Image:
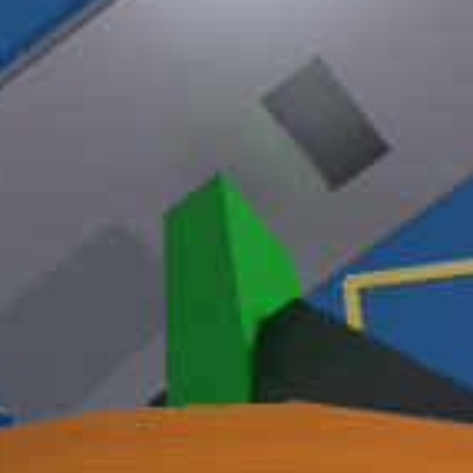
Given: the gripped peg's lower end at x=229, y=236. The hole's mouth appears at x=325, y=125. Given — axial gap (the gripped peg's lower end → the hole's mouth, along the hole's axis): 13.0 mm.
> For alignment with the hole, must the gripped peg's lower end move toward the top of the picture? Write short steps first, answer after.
Leading end at x=229, y=236, hole at x=325, y=125
Gap along the axis ≈ 13.0 mm
Pushed straight in, it lands at x=229, y=210
Its miss has a component of 85.7 px toward the bottom of the picture
Scale that way ≈ 6.62 px/mm
Offset = 85.7 / 6.62 = 12.9 mm
Answer: Yes

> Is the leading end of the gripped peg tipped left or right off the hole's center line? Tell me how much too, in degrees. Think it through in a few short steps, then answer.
Leading end at x=229, y=236
30 mm back along its center line: x=243, y=340
If it were straight, that would be at x=226, y=314
The difference has a component of 16.9 px right
At about 8.7 px/mm, that's 16.9 / 8.7 = 1.9 mm
Its rear end leans asin(1.9 / 30) = 4° that way, so its leading end points left
Answer: Left, 4°

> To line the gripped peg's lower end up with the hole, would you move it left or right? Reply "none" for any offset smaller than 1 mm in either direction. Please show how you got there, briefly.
Leading end at x=229, y=236, hole at x=325, y=125
Gap along the axis ≈ 13.0 mm
Pushed straight in, it lands at x=229, y=210
Its miss has a component of 95.2 px left
Scale that way ≈ 6.8 px/mm
Offset = 95.2 / 6.8 = 14.0 mm
Answer: Right

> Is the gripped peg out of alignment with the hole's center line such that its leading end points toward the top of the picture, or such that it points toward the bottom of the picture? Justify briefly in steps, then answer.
Leading end at x=229, y=236
30 mm back along its center line: x=243, y=340
If it were straight, that would be at x=226, y=314
The difference has a component of 26.7 px toward the bottom of the picture
At about 8.29 px/mm, that's 26.7 / 8.29 = 3.2 mm
Its rear end leans asin(3.2 / 30) = 6° that way, so its leading end points toward the top of the picture
Answer: Up

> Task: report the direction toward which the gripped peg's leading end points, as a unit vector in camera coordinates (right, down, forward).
[-0.06, -0.27, 0.96]

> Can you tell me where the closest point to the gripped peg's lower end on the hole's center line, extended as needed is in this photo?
x=331, y=145
